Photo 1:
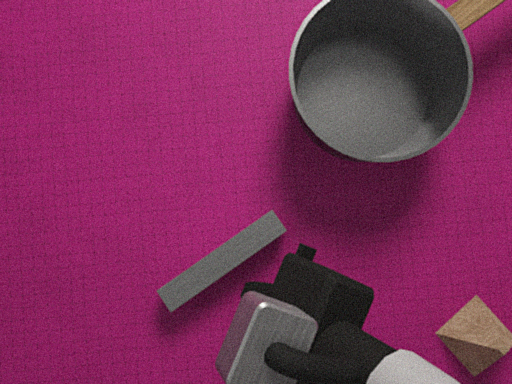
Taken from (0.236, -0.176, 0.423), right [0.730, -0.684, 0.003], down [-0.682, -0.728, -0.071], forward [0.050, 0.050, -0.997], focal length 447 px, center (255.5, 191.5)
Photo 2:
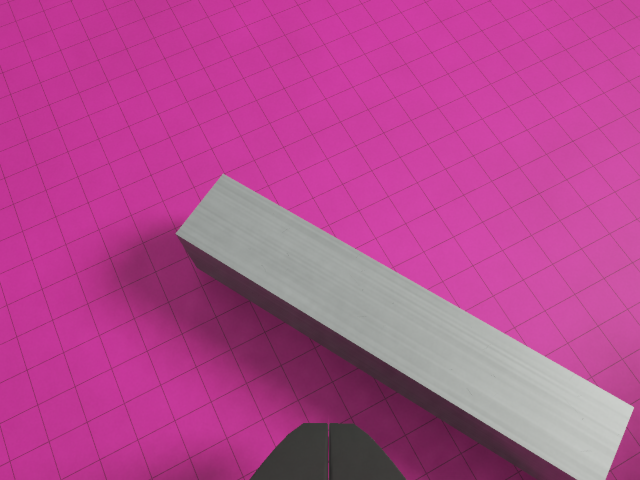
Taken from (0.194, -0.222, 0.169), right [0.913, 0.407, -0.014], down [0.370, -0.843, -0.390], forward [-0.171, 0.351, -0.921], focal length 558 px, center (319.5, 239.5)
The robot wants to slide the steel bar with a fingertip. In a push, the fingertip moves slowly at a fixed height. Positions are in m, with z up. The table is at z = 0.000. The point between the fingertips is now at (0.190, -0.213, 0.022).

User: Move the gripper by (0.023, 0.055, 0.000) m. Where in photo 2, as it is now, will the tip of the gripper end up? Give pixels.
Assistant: (483, 279)

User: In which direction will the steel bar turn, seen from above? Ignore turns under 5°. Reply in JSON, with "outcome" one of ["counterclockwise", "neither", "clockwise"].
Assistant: {"outcome": "counterclockwise"}
